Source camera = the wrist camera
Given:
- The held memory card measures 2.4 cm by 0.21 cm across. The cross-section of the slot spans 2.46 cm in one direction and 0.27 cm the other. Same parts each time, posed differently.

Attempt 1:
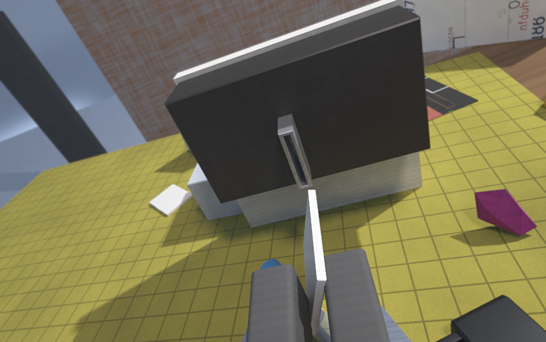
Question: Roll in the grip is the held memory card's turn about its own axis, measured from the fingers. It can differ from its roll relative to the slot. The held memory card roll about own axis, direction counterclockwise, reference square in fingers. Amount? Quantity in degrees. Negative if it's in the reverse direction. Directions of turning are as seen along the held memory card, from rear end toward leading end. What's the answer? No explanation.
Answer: -19
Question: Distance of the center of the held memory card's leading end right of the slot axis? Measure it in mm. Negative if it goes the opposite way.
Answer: 2
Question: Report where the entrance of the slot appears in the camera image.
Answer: (296, 162)
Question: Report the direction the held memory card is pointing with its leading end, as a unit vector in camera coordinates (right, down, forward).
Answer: [0.02, -0.59, 0.81]

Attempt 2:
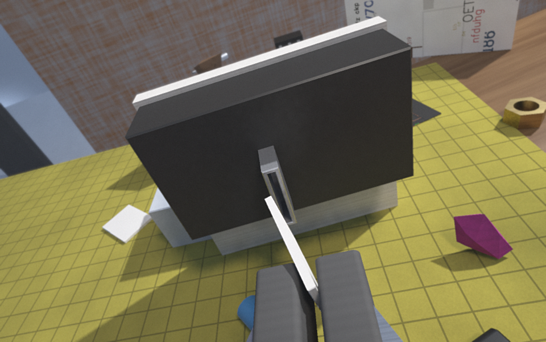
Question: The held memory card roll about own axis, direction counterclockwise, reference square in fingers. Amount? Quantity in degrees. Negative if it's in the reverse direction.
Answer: 1
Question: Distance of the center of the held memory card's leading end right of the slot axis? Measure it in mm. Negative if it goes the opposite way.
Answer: -1
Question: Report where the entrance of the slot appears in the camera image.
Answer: (280, 199)
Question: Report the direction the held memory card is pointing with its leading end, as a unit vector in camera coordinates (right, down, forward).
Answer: [-0.32, -0.58, 0.75]

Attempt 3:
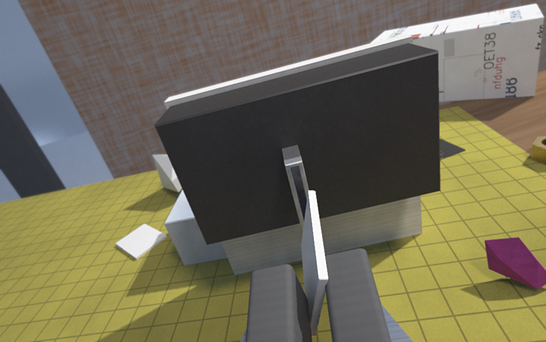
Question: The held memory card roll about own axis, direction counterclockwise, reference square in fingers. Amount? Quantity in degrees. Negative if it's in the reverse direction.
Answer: -21
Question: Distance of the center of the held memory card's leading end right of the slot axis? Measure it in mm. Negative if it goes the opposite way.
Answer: 0
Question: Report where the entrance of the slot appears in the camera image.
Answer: (302, 198)
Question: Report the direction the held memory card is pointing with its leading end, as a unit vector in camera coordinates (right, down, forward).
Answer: [0.01, -0.57, 0.82]

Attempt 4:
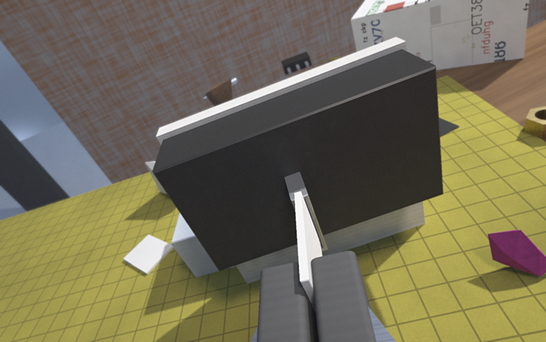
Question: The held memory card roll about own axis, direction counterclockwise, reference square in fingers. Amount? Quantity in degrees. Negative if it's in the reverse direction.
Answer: 0
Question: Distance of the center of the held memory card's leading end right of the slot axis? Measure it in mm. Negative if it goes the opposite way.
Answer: 0
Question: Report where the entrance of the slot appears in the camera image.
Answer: (310, 226)
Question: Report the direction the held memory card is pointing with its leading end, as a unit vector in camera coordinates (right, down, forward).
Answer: [0.01, -0.57, 0.82]

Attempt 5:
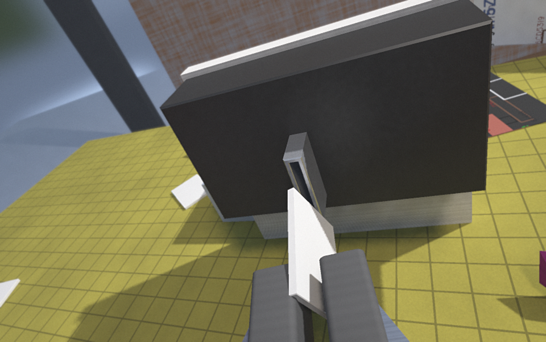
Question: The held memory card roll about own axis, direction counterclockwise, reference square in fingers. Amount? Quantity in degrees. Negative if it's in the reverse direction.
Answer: 17
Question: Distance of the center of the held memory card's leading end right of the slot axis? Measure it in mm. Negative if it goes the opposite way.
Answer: 3
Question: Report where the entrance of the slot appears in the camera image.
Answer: (304, 193)
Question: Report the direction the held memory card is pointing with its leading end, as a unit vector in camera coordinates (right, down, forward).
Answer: [0.02, -0.72, 0.70]

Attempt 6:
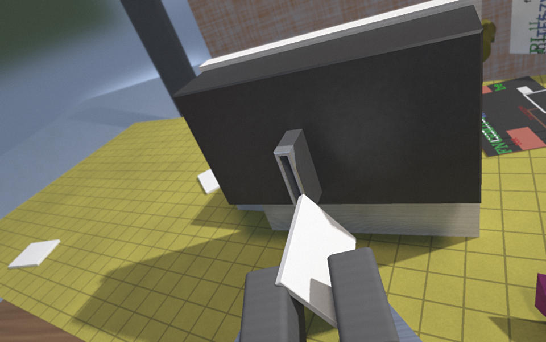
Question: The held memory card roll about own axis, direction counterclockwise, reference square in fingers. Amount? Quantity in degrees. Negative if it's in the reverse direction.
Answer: 30
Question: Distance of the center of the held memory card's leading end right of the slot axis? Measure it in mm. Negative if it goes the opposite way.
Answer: 14
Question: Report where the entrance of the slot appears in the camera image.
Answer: (294, 187)
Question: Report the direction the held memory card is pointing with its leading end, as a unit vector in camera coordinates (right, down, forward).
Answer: [0.24, -0.60, 0.77]

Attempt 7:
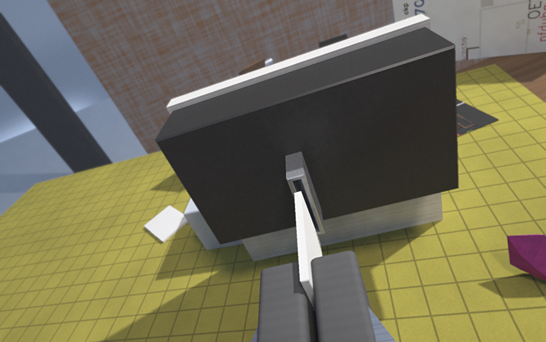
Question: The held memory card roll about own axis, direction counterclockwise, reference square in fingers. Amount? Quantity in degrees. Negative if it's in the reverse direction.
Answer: 0
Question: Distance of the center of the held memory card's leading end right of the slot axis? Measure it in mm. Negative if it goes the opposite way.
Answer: 0
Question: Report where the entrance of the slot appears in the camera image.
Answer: (306, 208)
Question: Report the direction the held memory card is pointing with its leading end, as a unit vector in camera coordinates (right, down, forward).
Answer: [0.01, -0.57, 0.82]
